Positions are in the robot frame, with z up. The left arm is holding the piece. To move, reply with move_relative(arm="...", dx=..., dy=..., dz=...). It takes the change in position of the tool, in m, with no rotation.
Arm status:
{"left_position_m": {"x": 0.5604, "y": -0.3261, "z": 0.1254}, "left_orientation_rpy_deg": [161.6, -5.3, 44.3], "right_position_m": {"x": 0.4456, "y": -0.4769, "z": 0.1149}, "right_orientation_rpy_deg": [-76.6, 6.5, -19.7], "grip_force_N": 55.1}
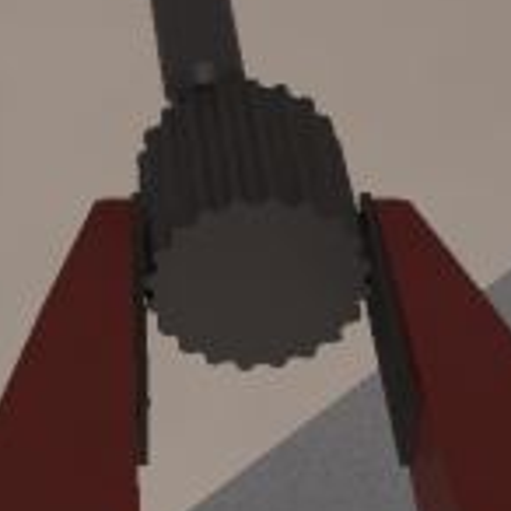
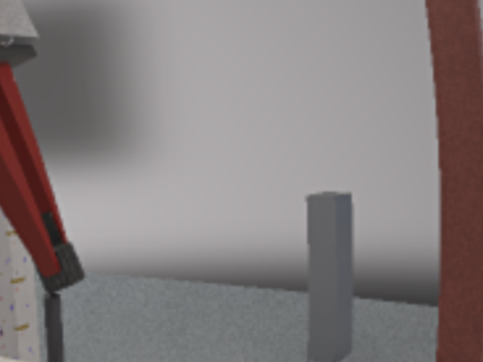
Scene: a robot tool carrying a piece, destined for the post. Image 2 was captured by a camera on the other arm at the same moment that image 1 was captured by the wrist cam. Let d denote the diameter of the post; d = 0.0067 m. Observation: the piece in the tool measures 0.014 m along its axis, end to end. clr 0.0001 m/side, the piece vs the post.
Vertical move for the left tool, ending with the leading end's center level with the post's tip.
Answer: move_relative(arm="left", dx=0.0000, dy=0.0000, dz=-0.0027)
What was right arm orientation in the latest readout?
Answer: [-76.6, 6.5, -19.7]
